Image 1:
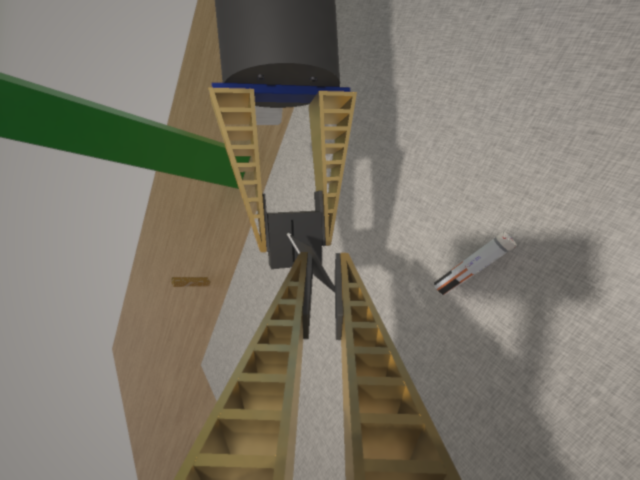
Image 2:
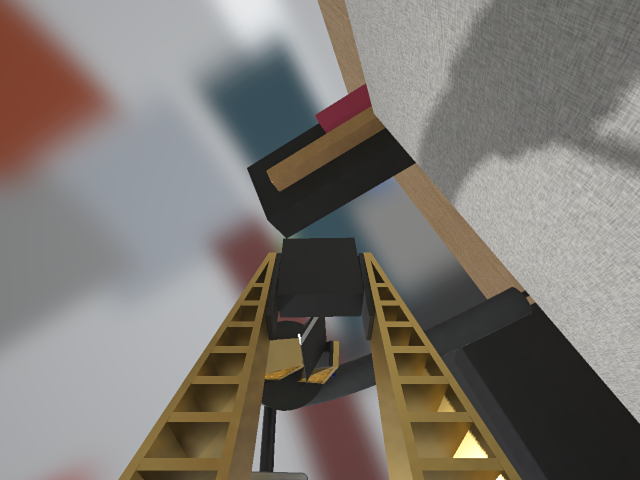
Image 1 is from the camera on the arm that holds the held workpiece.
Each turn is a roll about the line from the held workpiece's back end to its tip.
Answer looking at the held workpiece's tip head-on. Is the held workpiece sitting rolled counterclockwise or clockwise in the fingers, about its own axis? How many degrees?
clockwise, 31.2°

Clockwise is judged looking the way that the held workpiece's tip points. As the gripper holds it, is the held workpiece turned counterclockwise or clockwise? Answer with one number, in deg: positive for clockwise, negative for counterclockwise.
-31.2

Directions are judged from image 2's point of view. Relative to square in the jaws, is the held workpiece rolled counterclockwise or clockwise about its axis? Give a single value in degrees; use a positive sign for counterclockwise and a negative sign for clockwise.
-31.2

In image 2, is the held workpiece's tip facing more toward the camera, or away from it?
toward
